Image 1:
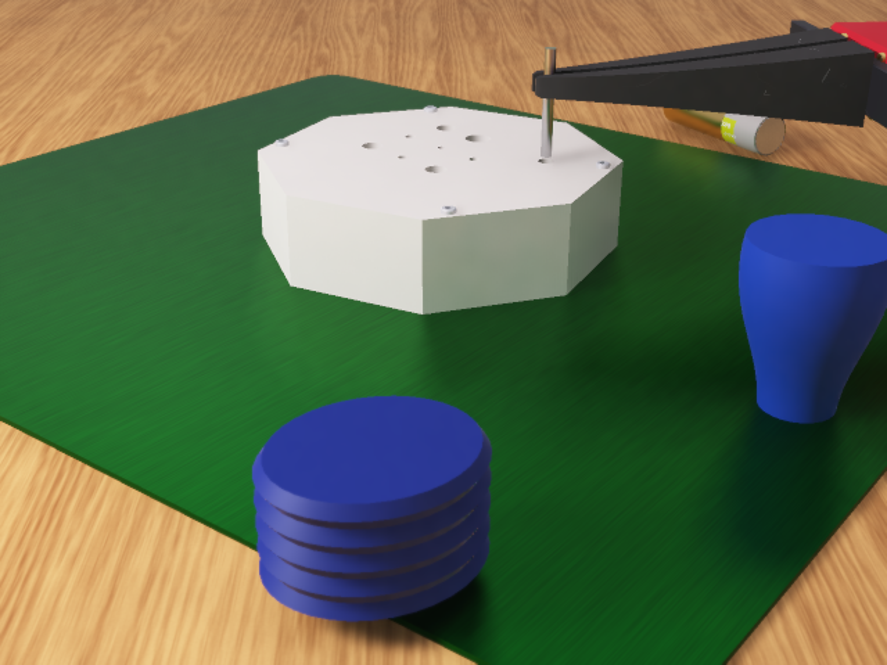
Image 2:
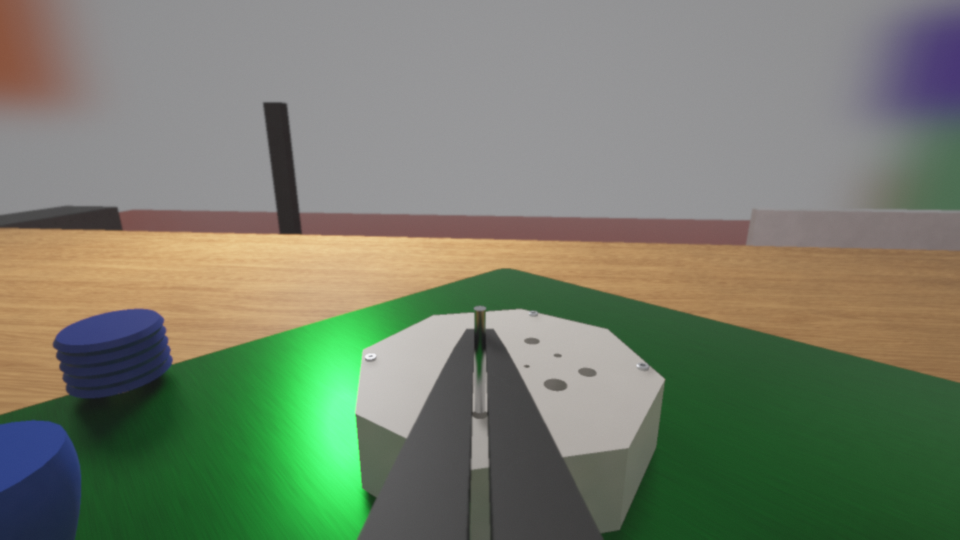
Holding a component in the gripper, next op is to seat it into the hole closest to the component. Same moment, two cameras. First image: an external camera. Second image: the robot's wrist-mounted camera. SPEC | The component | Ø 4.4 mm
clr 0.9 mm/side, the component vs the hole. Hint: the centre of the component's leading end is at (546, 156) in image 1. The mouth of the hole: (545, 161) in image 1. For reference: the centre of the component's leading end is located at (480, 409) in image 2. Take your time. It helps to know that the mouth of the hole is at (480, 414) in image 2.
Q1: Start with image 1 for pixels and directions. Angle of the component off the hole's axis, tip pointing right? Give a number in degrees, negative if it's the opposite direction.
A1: 0

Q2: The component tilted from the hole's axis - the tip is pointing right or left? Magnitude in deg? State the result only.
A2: 0°
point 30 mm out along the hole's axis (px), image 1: (549, 85)
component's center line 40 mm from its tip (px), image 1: (550, 54)
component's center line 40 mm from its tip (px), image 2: (480, 314)
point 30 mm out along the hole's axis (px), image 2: (480, 344)
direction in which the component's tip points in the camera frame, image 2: [0.00, 0.96, 0.28]
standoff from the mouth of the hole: 2.1 mm
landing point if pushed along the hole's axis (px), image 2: (480, 414)
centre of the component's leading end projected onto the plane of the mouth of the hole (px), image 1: (545, 161)

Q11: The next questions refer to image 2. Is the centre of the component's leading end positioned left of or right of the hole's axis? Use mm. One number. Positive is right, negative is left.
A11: 0.0
